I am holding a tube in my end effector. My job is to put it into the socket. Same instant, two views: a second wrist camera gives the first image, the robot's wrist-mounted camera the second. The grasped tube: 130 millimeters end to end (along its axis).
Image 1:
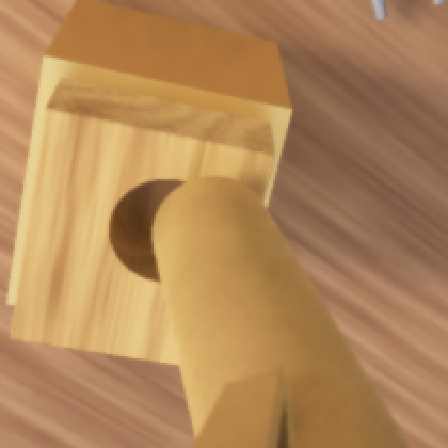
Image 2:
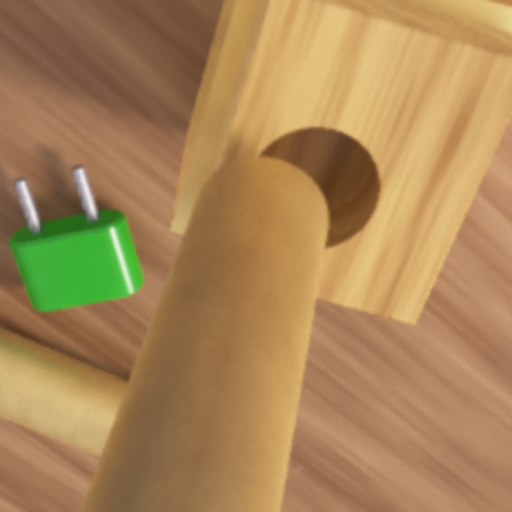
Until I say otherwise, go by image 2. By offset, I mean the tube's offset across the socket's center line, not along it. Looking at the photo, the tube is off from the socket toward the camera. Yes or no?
No
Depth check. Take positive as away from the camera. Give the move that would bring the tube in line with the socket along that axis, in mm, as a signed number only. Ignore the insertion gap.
-1.8
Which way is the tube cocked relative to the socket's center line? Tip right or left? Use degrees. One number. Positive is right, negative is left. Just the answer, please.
8.3
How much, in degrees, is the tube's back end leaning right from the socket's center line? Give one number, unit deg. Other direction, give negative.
-8.3
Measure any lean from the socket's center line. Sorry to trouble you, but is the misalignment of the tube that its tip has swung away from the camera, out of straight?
No
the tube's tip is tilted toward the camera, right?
yes
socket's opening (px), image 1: (167, 232)
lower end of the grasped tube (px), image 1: (212, 233)
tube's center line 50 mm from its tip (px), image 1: (245, 316)
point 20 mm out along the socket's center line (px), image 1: (164, 270)
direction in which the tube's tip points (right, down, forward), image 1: [-0.23, -0.30, 0.92]
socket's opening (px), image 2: (313, 190)
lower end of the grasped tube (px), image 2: (261, 217)
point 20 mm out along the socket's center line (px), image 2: (317, 230)
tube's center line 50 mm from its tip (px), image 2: (221, 364)
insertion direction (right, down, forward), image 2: [0.07, -0.54, 0.84]
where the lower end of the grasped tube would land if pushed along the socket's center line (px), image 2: (261, 202)
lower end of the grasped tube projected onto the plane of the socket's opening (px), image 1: (212, 219)
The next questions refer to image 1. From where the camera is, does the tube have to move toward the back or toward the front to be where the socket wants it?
back
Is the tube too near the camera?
Yes
